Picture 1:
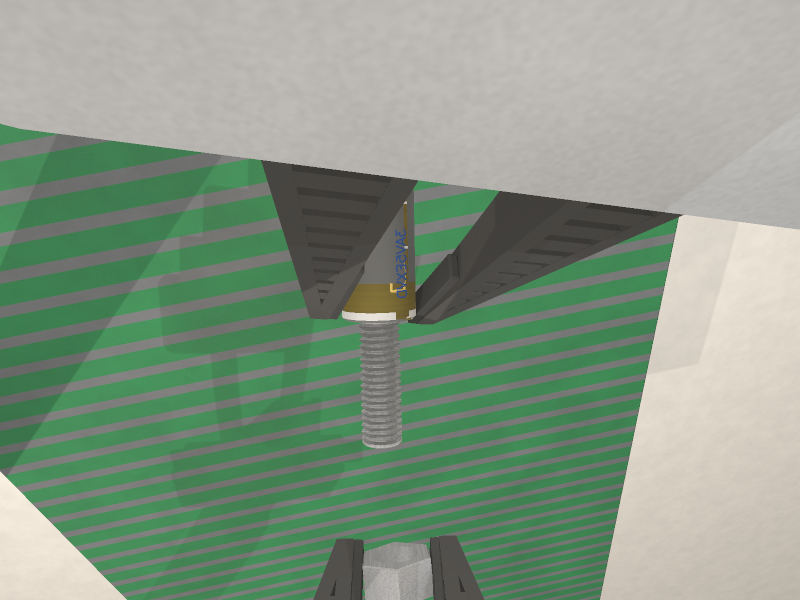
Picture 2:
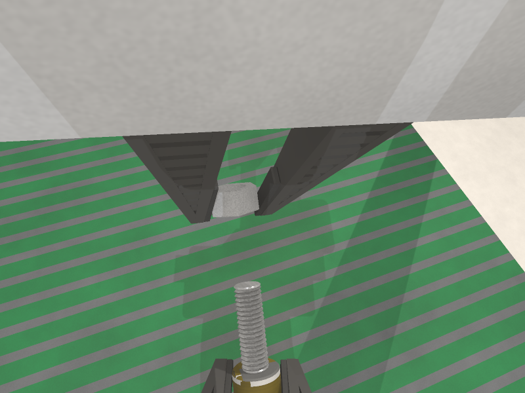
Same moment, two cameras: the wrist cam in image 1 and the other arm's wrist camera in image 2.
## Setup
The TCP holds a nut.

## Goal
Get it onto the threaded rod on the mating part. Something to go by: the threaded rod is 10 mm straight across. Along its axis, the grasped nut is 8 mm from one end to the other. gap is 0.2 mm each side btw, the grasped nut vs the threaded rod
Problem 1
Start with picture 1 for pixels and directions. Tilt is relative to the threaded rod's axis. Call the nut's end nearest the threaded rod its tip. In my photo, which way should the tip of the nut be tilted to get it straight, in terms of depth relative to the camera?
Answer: Toward the camera
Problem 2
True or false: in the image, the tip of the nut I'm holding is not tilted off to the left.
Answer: False
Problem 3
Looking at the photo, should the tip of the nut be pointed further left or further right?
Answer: It should be pointed further right.
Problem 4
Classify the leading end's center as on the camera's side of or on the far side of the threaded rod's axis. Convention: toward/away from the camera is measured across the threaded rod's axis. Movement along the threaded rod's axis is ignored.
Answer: camera's side
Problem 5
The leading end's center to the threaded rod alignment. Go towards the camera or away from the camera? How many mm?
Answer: away, 3 mm
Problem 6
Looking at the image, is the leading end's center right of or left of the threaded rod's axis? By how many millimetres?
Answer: right, 3 mm
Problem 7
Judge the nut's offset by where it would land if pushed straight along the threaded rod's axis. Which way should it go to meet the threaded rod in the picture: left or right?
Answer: Left
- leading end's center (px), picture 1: (395, 554)
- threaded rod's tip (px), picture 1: (382, 441)
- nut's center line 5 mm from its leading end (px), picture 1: (397, 576)
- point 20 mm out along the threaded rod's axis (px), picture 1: (384, 520)
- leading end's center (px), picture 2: (234, 210)
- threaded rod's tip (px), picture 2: (247, 284)
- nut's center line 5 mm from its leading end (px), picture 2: (232, 197)
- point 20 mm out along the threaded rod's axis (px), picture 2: (241, 229)
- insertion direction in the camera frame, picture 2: [0.10, 0.99, 0.00]
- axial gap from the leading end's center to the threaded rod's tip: 27 mm
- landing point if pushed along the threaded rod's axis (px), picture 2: (241, 287)
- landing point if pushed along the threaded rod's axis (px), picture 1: (393, 446)
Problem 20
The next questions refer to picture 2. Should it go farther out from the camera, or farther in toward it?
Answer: Farther out from the camera, 4 mm.
